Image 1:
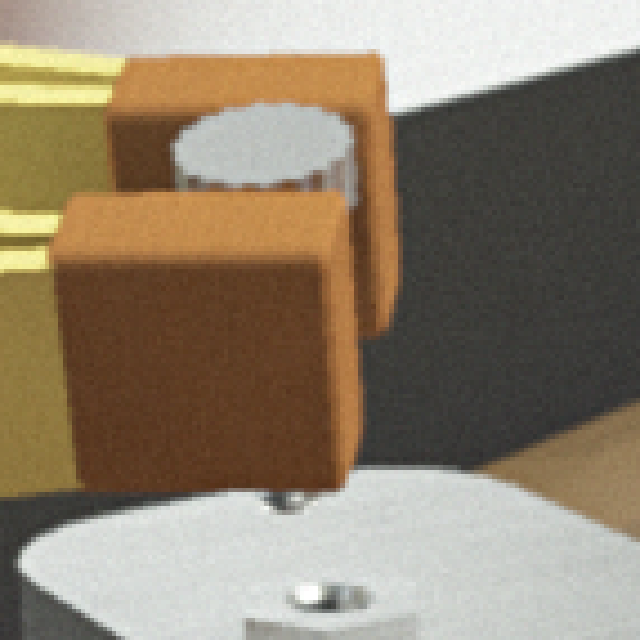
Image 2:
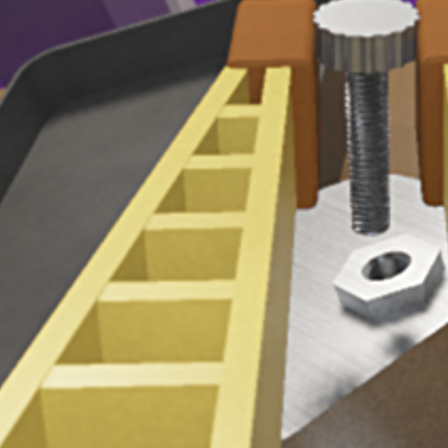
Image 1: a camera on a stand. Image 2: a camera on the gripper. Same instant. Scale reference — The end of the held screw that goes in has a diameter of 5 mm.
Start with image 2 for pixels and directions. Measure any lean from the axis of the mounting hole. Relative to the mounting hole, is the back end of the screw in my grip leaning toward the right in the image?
Yes
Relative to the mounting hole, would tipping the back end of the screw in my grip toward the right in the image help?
No
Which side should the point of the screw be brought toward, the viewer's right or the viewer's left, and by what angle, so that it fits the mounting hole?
The viewer's right, 14.7°
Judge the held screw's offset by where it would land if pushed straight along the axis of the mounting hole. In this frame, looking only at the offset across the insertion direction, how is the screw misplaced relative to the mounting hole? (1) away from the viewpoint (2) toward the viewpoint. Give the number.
2
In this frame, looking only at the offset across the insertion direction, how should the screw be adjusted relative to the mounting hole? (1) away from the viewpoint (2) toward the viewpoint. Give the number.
1
